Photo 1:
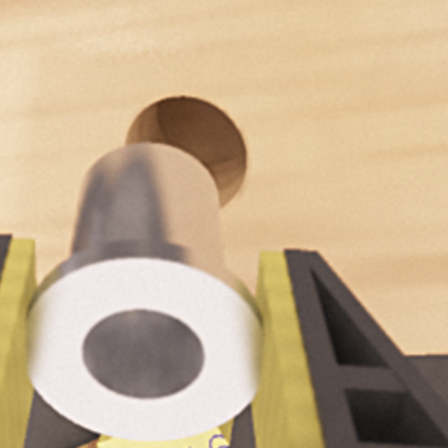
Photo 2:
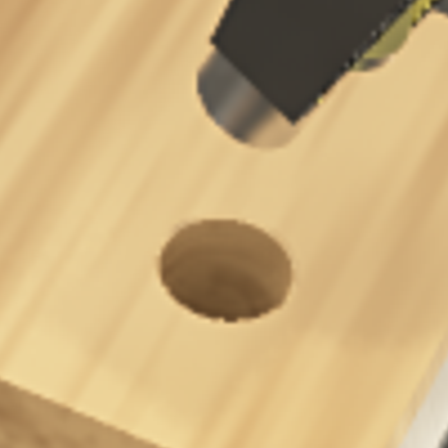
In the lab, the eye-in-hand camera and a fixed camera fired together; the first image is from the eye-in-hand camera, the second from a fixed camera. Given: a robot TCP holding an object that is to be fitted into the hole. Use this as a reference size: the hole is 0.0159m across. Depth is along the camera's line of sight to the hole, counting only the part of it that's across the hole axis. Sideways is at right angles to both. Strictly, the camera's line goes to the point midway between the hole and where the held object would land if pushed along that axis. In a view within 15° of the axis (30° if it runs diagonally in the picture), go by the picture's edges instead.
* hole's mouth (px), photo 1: [183, 158]
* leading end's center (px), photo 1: [147, 202]
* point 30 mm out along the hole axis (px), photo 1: [128, 262]
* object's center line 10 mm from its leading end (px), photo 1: [145, 279]
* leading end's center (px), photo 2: [248, 100]
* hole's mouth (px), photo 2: [226, 266]
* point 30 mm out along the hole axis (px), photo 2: [283, 76]
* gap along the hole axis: 24.0 mm
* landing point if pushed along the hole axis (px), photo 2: [205, 250]
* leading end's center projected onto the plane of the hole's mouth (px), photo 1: [187, 132]

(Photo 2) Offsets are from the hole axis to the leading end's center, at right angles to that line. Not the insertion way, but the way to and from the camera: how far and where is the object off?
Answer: 1.6 mm too far from the camera

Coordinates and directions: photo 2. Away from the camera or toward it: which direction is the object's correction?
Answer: Toward the camera.
